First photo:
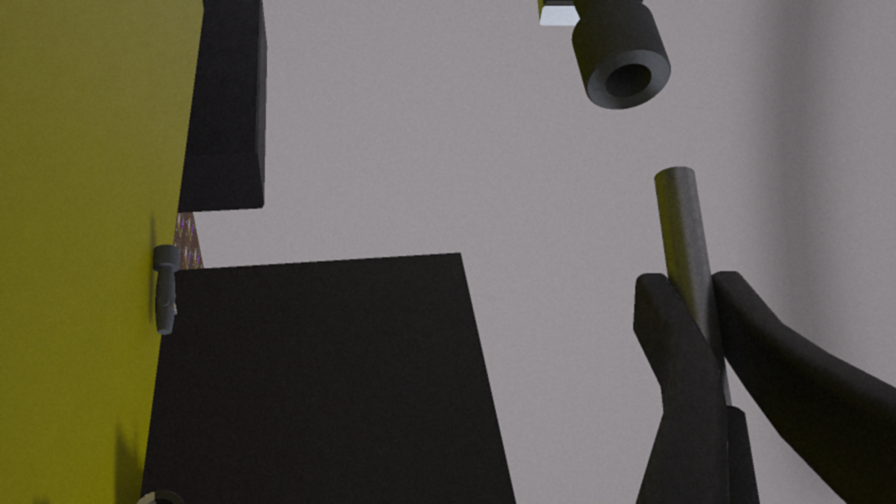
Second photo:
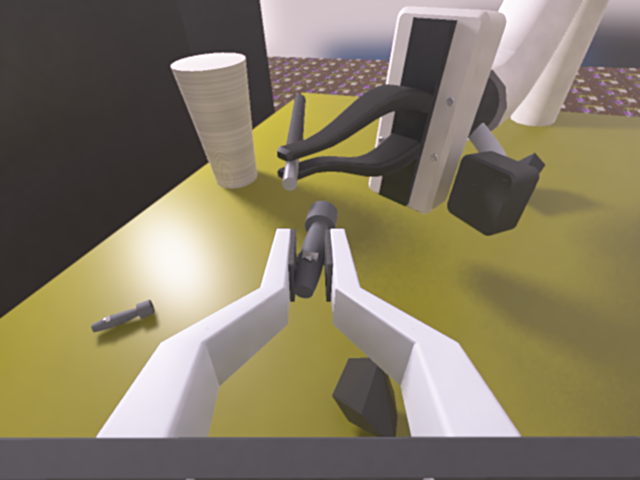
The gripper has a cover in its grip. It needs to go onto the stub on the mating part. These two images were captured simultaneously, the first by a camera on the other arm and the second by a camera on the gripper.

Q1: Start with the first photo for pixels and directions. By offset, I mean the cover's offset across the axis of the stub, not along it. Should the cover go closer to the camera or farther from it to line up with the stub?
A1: Farther

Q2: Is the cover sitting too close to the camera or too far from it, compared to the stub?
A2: Too close

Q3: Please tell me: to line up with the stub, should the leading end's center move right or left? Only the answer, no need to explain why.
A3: right

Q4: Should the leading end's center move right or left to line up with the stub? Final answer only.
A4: right

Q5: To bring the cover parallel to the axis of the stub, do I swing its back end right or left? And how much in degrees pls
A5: 8° right

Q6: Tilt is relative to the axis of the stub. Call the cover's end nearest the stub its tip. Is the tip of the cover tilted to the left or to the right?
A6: The tip is tilted to the right.

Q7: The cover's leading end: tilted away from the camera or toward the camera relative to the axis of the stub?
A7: toward
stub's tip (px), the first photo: (674, 176)
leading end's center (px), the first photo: (628, 80)
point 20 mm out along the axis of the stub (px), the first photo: (657, 61)
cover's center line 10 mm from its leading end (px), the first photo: (611, 29)
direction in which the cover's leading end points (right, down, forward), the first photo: [0.11, 0.82, -0.56]
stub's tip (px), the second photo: (289, 183)
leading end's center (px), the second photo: (323, 212)
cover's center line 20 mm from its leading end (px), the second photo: (315, 246)
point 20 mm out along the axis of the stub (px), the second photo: (286, 210)
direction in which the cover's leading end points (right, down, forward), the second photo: [0.17, -0.65, 0.74]
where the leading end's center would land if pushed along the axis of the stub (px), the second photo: (323, 203)
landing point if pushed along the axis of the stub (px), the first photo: (634, 125)

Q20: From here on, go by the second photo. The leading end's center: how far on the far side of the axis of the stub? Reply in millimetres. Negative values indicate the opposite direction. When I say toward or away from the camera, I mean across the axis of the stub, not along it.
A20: +8.6

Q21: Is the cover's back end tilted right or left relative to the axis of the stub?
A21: left
